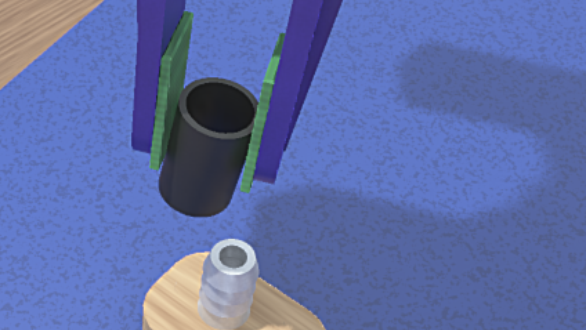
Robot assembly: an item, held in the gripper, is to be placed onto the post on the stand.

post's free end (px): (233, 256)
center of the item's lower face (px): (195, 188)
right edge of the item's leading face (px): (231, 196)
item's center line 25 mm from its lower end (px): (218, 114)
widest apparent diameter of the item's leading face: 75 px
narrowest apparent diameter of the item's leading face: 57 px
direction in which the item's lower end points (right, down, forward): [-0.14, 0.54, 0.83]
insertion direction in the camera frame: [-0.01, 0.56, 0.83]
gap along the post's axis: 20.3 mm
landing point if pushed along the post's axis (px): (189, 240)

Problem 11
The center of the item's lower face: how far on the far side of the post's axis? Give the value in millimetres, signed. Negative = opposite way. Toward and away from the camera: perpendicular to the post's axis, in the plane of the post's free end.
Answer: 3.2

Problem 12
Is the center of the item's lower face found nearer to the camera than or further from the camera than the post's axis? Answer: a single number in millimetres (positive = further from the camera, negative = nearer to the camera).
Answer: 3.2

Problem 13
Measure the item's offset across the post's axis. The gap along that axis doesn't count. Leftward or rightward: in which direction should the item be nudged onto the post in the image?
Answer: Rightward

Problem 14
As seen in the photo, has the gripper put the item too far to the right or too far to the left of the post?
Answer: It has put it too far to the left.

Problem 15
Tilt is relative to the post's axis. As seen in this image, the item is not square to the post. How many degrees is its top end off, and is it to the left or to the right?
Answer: 7 degrees, to the right
